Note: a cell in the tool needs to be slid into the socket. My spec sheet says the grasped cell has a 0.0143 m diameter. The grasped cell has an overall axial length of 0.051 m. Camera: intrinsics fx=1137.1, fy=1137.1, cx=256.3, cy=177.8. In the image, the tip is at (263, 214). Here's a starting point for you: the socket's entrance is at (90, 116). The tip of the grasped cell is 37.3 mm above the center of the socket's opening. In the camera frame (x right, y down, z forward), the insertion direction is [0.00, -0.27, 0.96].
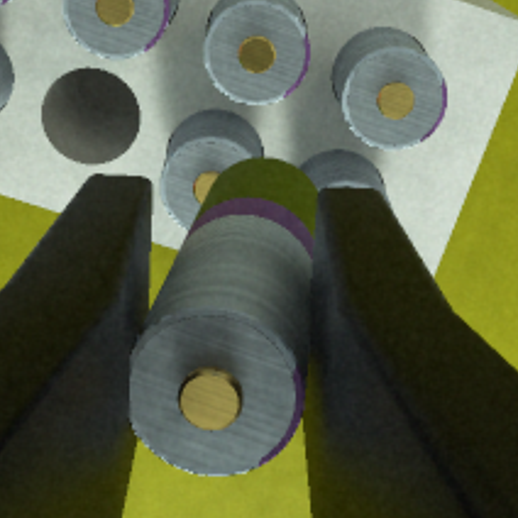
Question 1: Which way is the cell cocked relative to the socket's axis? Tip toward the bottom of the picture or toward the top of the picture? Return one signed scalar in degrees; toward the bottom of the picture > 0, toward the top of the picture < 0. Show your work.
Tip at (263, 214)
50 mm back along its center line: (211, 394)
If it were straight, that would be at (269, 411)
The difference has a component of 15.6 px toward the top of the picture
At about 11.82 px/mm, that's 15.6 / 11.82 = 1.3 mm
Its back end leans asin(1.3 / 50) = 1° that way, so its tip points toward the bottom of the picture
=> +1

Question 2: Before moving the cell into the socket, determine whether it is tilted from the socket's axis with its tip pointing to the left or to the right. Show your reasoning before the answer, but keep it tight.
Tip at (263, 214)
50 mm back along its center line: (211, 394)
If it were straight, that would be at (269, 411)
The difference has a component of 57.7 px to the left
At about 13.01 px/mm, that's 57.7 / 13.01 = 4.4 mm
Its back end leans asin(4.4 / 50) = 5° that way, so its tip points to the right
=> Right

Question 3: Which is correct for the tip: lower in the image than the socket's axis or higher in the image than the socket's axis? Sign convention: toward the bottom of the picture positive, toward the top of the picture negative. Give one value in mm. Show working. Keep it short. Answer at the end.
Tip at (263, 214), socket at (90, 116)
Gap along the axis ≈ 37.3 mm
Pushed straight in, it lands at (261, 139)
Its miss has a component of 22.7 px toward the bottom of the picture
Scale that way ≈ 6.48 px/mm
Offset = 22.7 / 6.48 = 3.5 mm
=> +3.5
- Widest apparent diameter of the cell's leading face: 120 px
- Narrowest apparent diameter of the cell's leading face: 114 px
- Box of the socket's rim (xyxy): [41, 67, 140, 164]
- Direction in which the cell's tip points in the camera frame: [0.09, -0.25, 0.97]
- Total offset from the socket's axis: 25.8 mm
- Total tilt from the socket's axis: 5°
